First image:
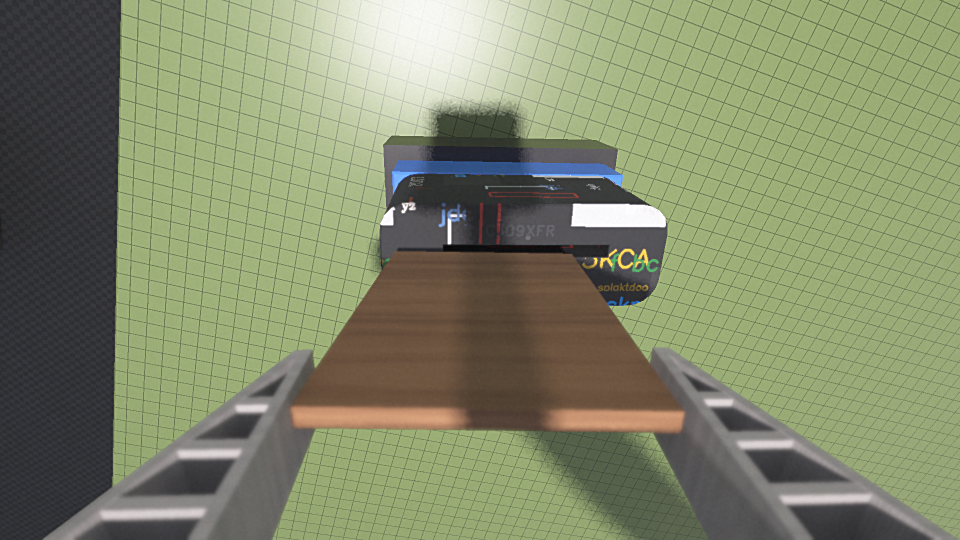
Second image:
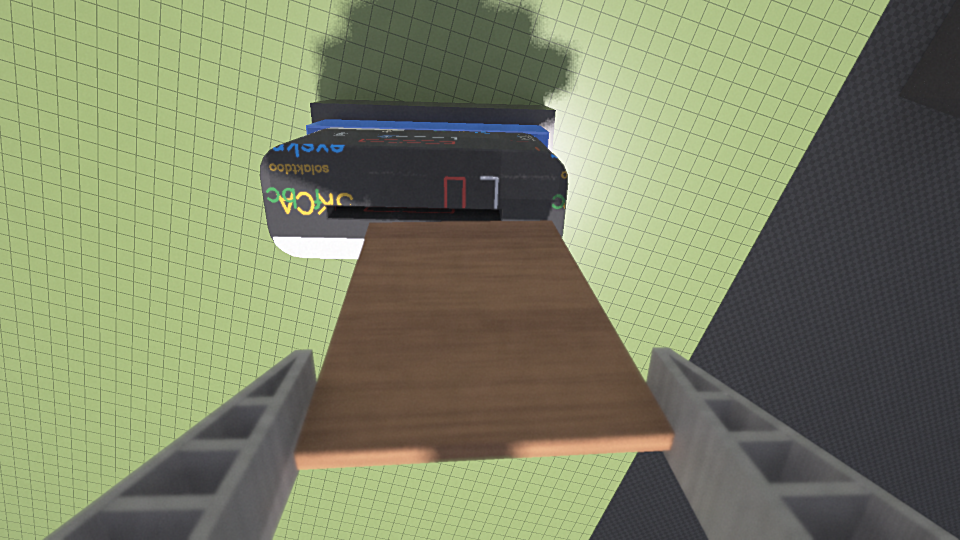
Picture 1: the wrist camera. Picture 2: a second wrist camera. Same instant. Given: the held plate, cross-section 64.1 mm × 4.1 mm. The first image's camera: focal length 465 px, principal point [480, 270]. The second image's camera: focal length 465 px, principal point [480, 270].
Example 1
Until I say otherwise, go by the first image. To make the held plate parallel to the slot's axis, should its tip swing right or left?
left
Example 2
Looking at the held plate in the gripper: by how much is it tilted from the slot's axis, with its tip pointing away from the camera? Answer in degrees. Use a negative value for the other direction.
6
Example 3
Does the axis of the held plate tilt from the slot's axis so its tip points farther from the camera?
yes
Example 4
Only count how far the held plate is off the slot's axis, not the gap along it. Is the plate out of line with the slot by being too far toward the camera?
Yes
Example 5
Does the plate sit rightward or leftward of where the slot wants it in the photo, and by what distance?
Leftward, 16 mm
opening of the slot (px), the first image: [526, 251]
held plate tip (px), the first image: [483, 257]
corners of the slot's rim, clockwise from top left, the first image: [443, 244], [609, 245], [607, 257], [443, 256]
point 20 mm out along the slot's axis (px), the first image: [536, 271]
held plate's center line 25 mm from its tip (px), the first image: [483, 279]
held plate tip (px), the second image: [462, 226]
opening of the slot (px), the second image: [414, 214]
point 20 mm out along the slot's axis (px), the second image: [407, 230]
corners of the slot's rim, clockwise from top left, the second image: [326, 205], [502, 209], [501, 222], [327, 218]
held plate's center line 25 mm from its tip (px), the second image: [466, 258]
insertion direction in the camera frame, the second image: [-0.01, -0.39, 0.92]
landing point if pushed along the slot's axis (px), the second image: [462, 218]
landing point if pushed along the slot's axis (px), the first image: [481, 248]
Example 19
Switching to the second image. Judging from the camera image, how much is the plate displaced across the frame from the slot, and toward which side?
18 mm toward the right
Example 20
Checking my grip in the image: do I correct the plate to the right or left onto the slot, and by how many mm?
Left, 18 mm
